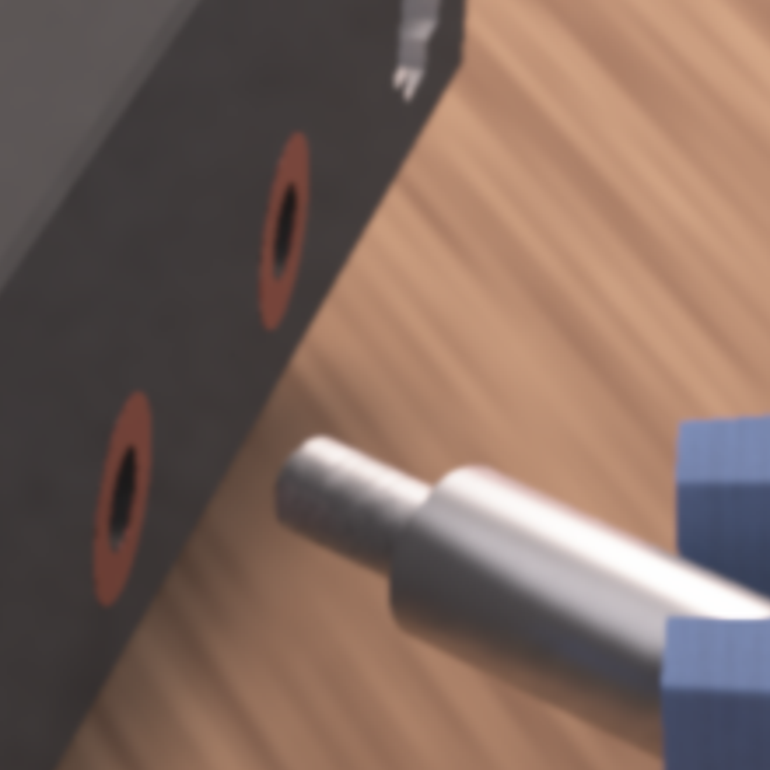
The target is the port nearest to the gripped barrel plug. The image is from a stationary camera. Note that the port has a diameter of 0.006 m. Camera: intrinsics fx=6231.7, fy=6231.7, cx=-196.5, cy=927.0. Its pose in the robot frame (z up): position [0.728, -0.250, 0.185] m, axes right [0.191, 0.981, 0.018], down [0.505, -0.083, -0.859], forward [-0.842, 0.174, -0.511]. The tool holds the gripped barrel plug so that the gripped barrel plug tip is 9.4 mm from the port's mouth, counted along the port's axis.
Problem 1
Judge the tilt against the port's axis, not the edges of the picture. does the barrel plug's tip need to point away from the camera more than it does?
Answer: no
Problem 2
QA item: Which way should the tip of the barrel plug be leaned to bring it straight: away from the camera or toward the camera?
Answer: The tip should be leaned 26° toward the camera.
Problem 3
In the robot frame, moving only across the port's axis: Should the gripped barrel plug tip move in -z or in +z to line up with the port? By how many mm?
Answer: -z, 2 mm
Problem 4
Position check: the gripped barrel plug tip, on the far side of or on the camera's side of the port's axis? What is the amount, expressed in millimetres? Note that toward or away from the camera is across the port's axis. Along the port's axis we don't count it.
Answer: Far side, 1 mm
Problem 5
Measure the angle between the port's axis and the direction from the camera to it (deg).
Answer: 78°
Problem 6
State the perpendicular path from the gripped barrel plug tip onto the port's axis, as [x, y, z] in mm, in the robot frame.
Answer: [1.6, -0.9, -1.9]
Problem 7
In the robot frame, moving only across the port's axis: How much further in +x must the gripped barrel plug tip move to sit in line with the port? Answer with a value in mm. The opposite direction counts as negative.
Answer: 2
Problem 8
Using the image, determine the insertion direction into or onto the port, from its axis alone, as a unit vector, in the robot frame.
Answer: [-0.48, -0.88, 0.00]
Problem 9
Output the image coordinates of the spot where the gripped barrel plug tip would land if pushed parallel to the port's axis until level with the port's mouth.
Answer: (132, 454)
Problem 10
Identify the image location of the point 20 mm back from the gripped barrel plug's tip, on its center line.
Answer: (578, 615)
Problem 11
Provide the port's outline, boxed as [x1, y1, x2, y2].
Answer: [107, 444, 136, 553]
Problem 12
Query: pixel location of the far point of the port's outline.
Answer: (133, 500)
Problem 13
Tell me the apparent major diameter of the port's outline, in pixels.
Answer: 109 px
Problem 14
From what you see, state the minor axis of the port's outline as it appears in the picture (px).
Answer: 23 px
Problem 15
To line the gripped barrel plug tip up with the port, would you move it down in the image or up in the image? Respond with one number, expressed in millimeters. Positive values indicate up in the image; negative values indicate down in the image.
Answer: -3
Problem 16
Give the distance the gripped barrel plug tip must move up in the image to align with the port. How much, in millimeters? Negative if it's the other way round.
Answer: -3
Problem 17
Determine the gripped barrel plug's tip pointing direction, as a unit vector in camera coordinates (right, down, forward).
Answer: [-0.69, -0.40, 0.60]
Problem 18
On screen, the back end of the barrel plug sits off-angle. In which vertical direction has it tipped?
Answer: Down
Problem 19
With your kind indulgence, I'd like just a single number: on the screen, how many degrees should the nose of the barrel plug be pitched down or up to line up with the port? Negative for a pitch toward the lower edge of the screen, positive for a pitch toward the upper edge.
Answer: -14°
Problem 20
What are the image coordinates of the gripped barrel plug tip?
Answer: (298, 479)
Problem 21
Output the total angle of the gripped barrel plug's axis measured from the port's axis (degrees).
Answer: 29°
